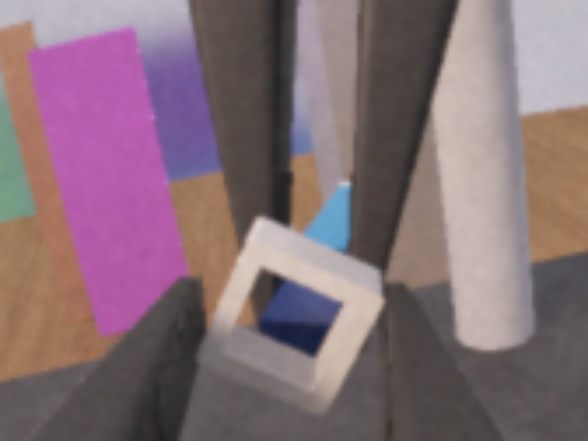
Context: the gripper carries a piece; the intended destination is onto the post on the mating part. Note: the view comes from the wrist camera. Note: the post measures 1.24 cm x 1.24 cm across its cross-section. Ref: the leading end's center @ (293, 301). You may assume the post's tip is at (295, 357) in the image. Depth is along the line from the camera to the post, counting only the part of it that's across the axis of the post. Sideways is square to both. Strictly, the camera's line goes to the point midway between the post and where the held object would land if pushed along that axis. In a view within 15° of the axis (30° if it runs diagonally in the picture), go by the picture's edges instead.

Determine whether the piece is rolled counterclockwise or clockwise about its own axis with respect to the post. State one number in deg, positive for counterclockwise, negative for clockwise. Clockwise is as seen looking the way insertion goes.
-24.2
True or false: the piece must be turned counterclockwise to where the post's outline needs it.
True
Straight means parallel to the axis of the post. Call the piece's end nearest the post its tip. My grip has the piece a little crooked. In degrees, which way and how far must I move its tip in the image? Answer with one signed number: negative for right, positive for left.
-6.5°
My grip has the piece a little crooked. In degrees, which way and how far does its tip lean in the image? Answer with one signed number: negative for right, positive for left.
6.5°
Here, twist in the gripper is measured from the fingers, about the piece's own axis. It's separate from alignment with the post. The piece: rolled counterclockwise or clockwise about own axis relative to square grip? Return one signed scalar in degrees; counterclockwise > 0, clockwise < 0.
-24.2
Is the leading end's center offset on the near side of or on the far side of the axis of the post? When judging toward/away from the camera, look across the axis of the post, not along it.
near side
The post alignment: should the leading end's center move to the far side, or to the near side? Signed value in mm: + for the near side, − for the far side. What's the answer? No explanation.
-9.1
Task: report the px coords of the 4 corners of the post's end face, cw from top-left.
(258, 320), (332, 324), (330, 393), (259, 388)
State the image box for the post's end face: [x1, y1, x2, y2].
[258, 320, 332, 393]
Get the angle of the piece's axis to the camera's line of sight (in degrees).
20.3°
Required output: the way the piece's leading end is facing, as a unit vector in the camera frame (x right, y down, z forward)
[0.01, -0.37, 0.93]
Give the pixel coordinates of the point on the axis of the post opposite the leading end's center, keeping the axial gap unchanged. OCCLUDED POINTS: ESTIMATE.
(293, 360)
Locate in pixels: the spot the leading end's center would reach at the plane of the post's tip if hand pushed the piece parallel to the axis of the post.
(294, 299)
